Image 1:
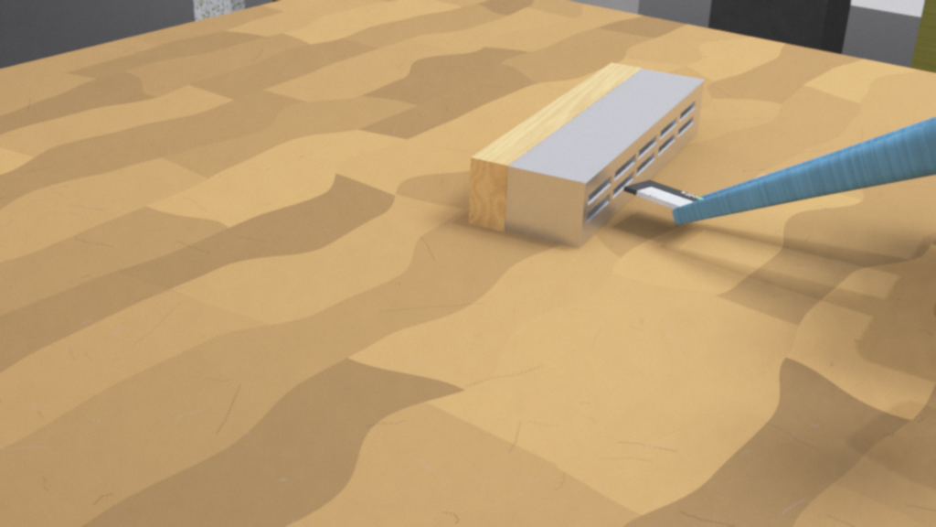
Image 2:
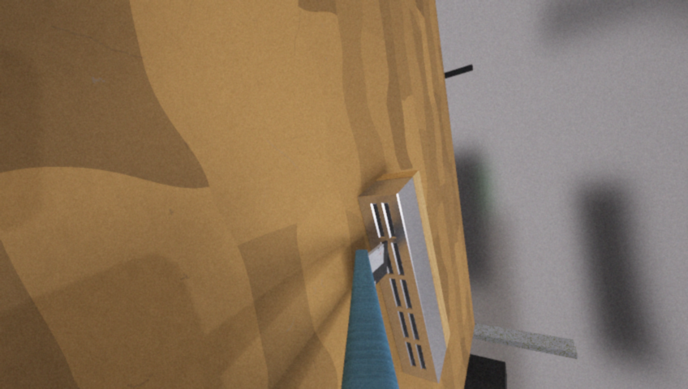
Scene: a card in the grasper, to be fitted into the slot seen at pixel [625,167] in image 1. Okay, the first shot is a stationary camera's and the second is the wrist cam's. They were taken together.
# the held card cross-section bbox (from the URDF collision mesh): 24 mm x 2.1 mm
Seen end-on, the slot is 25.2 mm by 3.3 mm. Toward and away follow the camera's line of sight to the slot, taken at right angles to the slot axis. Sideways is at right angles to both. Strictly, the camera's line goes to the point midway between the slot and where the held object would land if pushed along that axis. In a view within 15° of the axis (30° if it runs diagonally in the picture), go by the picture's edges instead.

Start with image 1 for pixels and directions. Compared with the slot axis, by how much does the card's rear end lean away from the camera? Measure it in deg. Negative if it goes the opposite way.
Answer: -7

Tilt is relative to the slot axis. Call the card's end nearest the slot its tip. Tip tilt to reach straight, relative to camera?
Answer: 7° toward the camera.

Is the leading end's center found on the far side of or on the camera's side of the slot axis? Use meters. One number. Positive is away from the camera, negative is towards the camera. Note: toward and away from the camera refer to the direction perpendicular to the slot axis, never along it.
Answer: -0.0049

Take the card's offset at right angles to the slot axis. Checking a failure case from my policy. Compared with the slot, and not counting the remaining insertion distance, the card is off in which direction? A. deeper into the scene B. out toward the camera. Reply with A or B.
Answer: B

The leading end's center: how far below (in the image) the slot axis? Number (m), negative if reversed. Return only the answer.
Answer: 0.0067

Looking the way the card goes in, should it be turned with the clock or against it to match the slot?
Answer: Against it

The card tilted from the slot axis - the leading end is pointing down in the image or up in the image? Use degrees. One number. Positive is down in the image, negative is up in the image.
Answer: -7

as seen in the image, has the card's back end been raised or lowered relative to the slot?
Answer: it's been lowered.

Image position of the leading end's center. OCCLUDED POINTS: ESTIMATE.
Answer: x=636, y=185

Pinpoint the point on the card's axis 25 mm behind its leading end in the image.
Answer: x=686, y=202

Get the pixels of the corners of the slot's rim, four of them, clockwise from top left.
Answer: x=615, y=172, x=635, y=155, x=634, y=161, x=614, y=179

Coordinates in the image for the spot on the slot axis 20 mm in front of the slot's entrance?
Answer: x=668, y=176

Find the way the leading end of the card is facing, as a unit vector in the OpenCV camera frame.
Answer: [-0.79, -0.34, 0.50]

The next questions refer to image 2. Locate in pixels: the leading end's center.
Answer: x=386, y=256

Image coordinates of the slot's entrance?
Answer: x=398, y=259

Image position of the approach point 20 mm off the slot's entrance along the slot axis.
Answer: x=388, y=276

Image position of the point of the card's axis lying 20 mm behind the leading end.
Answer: x=372, y=269

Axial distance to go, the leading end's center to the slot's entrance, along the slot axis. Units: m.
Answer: 0.0082 m

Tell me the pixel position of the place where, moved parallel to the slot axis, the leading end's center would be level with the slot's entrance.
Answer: x=390, y=250

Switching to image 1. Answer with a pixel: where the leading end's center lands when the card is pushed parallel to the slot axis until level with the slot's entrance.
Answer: x=618, y=181

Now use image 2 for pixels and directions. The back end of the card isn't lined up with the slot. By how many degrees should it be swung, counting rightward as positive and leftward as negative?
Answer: +8°
